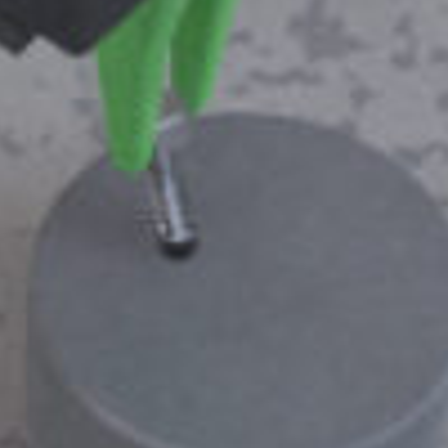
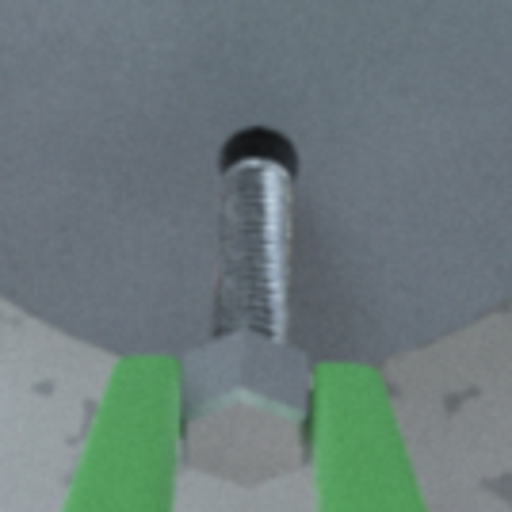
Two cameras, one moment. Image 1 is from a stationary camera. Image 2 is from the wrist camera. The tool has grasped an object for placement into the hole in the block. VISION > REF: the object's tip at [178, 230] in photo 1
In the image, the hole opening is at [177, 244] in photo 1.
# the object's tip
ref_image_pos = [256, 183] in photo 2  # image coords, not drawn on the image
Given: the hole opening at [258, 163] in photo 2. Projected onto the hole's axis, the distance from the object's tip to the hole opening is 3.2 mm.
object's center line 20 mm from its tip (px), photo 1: [160, 134]
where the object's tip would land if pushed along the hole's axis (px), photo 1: [177, 243]
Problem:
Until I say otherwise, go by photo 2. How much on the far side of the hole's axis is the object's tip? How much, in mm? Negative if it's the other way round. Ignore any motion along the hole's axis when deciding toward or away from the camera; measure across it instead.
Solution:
0
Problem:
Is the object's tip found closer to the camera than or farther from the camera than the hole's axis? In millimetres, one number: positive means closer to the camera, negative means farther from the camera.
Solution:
0
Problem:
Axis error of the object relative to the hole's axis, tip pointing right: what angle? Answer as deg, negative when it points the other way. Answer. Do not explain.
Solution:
-1.0
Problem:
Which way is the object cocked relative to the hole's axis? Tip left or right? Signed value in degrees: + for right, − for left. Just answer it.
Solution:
-1.0
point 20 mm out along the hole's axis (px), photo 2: [249, 296]
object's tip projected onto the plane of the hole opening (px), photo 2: [258, 164]
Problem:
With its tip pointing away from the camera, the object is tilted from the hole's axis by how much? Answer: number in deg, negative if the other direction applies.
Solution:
-15.1
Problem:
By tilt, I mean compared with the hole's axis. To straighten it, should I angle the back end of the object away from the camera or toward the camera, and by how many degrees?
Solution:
Toward the camera, 15.1 degrees
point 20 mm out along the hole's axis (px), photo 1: [186, 162]
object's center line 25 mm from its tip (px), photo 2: [244, 436]
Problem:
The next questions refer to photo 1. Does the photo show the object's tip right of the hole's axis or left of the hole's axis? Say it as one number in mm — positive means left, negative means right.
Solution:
0
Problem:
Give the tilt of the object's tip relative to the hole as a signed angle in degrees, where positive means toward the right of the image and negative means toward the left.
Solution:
+13.0°
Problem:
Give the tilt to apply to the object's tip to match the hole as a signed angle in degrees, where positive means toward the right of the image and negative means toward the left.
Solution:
-13.0°
